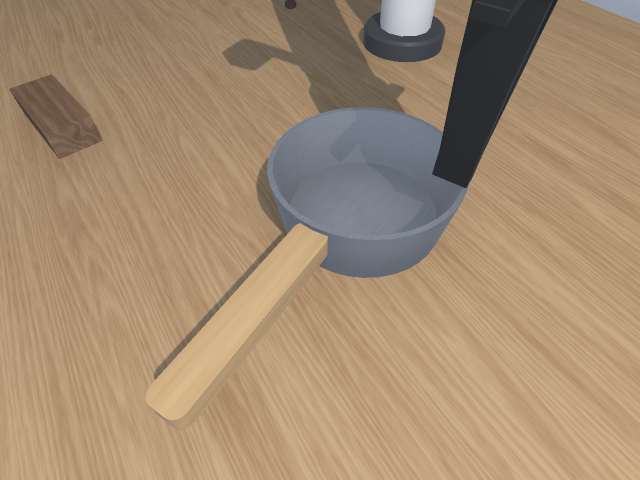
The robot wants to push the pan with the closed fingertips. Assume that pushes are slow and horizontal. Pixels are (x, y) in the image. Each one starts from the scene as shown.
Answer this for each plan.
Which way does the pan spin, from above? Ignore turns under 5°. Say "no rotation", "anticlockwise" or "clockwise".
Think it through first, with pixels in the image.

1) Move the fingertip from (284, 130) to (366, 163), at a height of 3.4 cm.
Center of mass: (357, 204)
Looking along the push, its line passes 2.5 cm left of the center of mass.
Pushing on the left turns it clockwise.
Answer: clockwise

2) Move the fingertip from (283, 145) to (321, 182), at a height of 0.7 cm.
Center of mass: (357, 204)
The line of the push goes through the center of mass.
That leaves almost no lever to turn it.
Answer: no rotation

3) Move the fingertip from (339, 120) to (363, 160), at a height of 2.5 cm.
Center of mass: (357, 204)
Looking along the push, its line passes 1.7 cm left of the center of mass.
Pushing on the left turns it clockwise.
Answer: clockwise

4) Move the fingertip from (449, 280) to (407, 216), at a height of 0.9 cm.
Center of mass: (357, 204)
Looking along the push, its line passes 3.3 cm right of the center of mass.
Pushing on the right turns it counterclockwise.
Answer: anticlockwise

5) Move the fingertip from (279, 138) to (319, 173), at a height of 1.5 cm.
Center of mass: (357, 204)
Looking along the push, its line passes 0.1 cm left of the center of mass.
That leaves almost no lever to turn it.
Answer: no rotation
